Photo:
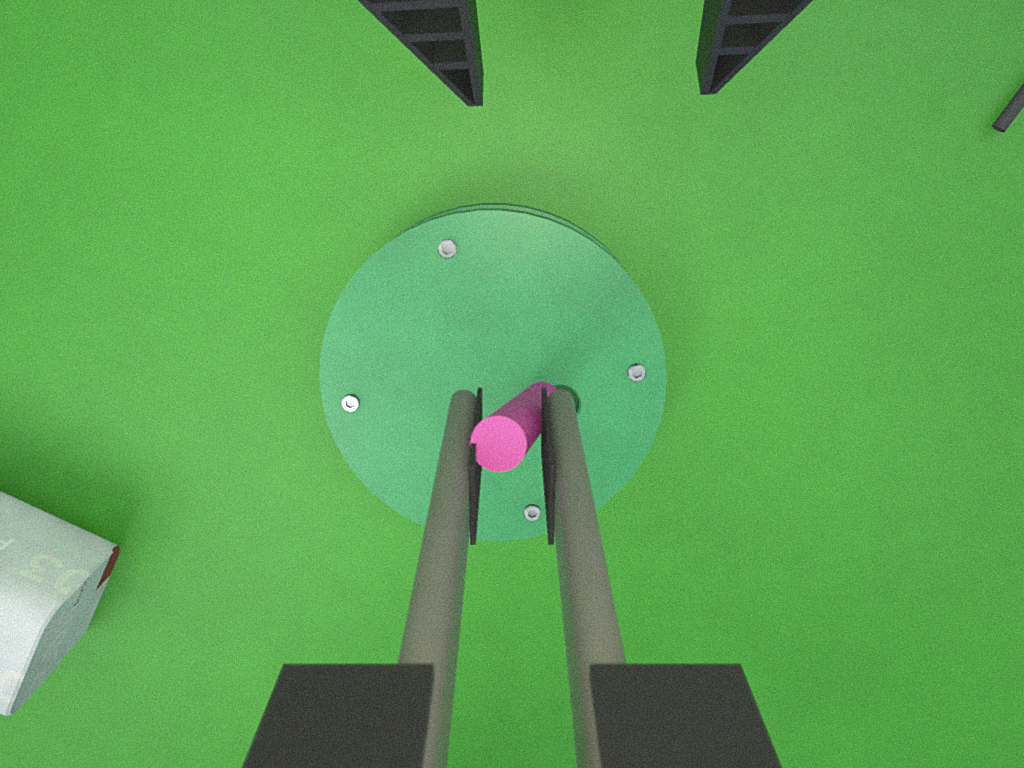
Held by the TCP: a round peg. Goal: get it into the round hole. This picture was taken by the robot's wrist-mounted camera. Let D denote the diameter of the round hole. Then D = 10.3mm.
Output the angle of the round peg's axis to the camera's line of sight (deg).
8.7
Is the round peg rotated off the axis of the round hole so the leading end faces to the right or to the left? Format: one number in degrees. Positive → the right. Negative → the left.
5.9
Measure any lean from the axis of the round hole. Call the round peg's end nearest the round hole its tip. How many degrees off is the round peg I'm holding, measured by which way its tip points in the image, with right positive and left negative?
5.9°
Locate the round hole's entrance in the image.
[560, 405]
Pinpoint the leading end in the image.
[541, 400]
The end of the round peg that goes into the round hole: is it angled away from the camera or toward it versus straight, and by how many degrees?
Away from the camera, 13.5°
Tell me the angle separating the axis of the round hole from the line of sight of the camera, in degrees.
19.8
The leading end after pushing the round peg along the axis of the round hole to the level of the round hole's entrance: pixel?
[541, 398]
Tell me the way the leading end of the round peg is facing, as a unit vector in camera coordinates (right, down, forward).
[0.14, -0.09, 0.99]
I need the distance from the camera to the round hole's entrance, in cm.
20.3 cm
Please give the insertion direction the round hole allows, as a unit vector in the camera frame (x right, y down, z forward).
[0.02, -0.31, 0.95]
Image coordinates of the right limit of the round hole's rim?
[579, 403]
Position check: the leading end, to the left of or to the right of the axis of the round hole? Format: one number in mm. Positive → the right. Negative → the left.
-5
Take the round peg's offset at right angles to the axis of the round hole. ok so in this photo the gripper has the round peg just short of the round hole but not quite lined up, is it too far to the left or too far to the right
too far to the left
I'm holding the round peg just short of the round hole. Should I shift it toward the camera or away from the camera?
I should shift it away from the camera.
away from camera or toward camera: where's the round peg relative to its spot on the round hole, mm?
toward camera, 2 mm
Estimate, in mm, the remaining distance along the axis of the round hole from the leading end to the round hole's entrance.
1 mm
